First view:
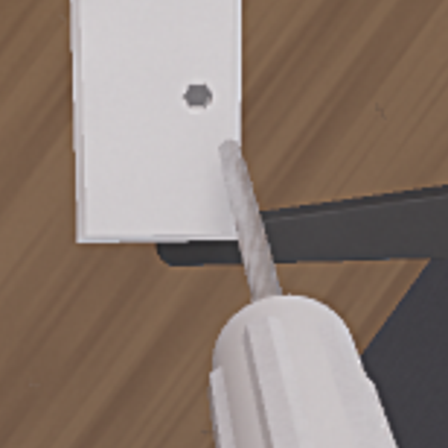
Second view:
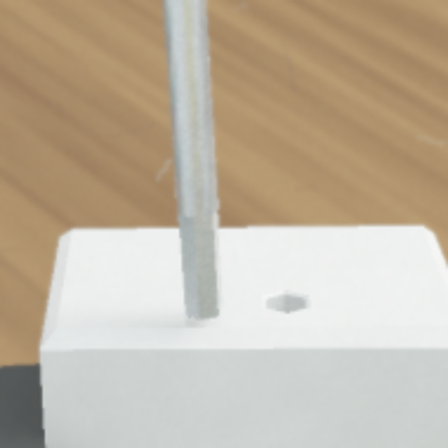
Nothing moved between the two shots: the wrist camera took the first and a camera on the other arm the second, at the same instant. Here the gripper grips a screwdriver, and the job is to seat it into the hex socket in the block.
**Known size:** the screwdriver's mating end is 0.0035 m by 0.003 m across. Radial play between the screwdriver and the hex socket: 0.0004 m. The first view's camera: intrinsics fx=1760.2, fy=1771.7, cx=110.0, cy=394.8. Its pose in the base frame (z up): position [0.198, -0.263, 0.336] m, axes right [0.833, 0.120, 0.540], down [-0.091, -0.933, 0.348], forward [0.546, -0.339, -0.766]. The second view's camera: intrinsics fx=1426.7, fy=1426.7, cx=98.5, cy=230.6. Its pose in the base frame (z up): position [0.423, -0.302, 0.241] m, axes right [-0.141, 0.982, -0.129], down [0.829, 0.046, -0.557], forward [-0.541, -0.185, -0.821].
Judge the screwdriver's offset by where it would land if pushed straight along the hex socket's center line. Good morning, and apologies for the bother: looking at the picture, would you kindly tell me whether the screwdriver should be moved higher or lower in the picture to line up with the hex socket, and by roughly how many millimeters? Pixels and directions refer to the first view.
Higher, by 7.5 mm
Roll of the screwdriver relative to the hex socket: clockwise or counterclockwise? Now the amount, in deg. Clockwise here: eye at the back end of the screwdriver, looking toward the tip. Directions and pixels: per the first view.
Can't tell exactly from this view: probably between 37 degrees clockwise and 8 degrees clockwise. A closer look or another angle would help.
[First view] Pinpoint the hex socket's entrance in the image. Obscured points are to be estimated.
(197, 97)
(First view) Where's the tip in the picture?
(229, 149)
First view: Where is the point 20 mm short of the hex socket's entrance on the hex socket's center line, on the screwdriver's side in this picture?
(204, 124)
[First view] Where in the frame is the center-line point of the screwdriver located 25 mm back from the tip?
(241, 198)
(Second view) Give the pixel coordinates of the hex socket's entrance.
(286, 301)
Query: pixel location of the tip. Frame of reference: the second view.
(204, 312)
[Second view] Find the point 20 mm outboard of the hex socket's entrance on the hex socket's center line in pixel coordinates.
(290, 92)
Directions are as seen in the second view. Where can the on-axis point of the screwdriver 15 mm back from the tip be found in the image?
(194, 154)
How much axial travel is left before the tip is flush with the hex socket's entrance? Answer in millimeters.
1.2 mm
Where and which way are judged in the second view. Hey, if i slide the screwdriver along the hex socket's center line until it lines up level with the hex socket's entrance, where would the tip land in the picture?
(204, 324)
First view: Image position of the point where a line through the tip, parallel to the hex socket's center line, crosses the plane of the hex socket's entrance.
(228, 147)
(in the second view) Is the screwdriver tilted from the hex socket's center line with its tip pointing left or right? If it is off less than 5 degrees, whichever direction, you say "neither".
neither
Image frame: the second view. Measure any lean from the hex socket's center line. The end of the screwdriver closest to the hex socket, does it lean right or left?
It leans right.
